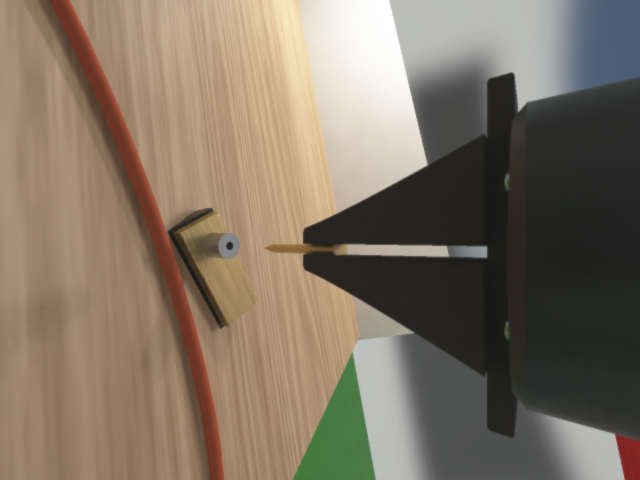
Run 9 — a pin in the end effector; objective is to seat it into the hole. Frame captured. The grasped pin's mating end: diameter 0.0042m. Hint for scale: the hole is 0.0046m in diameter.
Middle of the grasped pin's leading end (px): (264, 247)
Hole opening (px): (229, 245)
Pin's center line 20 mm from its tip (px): (296, 248)
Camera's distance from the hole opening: 16.6 cm
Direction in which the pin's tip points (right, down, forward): [-0.81, 0.00, 0.59]
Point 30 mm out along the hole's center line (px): (269, 248)
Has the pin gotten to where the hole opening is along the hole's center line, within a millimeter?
No
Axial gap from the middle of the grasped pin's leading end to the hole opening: 27 mm
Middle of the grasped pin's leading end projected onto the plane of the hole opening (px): (229, 245)
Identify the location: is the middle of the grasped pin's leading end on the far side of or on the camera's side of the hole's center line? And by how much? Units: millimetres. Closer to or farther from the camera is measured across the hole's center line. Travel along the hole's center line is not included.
0 mm
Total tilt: 2 deg
